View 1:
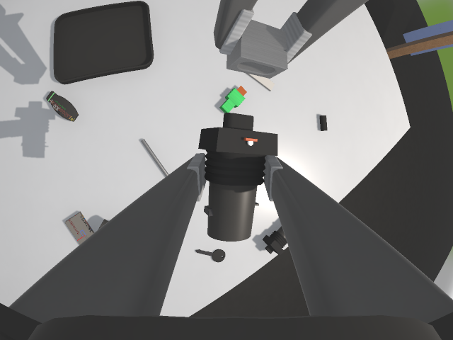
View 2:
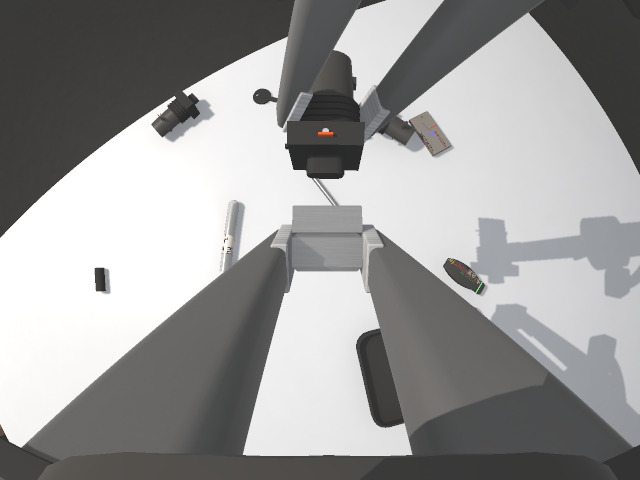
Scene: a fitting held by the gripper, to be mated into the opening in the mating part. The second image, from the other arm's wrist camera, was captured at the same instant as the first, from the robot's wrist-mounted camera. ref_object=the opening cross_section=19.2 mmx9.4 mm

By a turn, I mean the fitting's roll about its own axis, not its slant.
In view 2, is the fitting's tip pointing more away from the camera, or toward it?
Toward

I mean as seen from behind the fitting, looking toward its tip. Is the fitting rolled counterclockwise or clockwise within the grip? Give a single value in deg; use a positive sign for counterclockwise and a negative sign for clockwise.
-25

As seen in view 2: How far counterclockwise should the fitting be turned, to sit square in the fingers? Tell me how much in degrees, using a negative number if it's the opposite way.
-25

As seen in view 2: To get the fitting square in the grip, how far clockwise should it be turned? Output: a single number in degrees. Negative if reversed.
25

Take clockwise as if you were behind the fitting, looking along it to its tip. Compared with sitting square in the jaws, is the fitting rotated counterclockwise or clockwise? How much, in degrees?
25 deg clockwise
